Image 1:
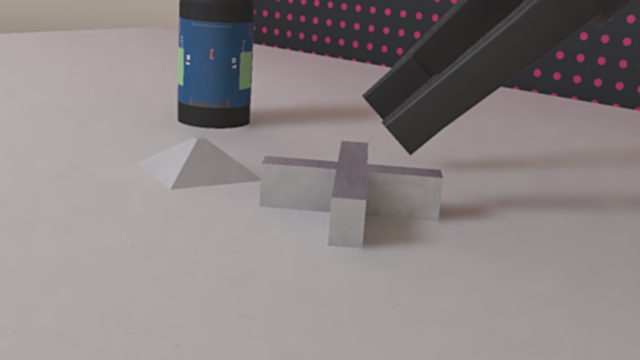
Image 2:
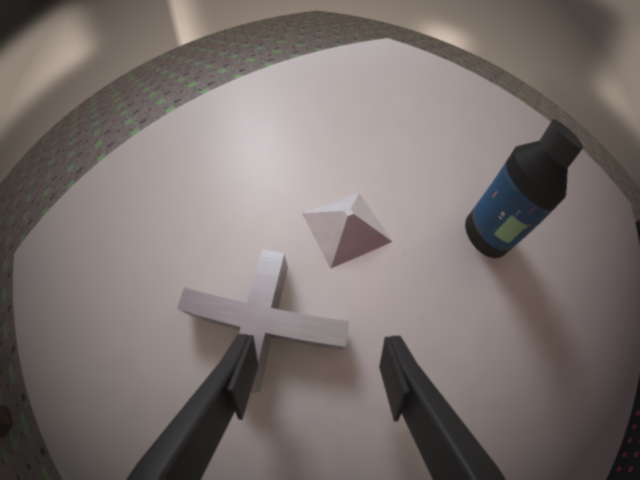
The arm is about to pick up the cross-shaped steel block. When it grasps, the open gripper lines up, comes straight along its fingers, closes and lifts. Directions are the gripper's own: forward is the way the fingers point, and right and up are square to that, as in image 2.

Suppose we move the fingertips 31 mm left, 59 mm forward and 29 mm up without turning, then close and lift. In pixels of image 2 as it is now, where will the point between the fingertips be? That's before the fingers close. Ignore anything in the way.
[273, 259]

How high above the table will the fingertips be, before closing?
17 mm

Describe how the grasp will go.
It's held firmly, and lifts cleanly.
